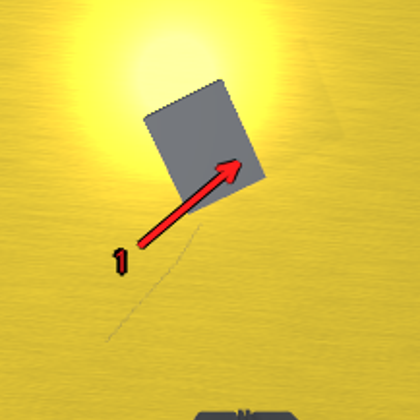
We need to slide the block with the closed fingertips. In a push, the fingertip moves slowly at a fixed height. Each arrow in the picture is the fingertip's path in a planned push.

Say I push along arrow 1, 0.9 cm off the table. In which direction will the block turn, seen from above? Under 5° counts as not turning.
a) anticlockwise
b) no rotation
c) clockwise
a
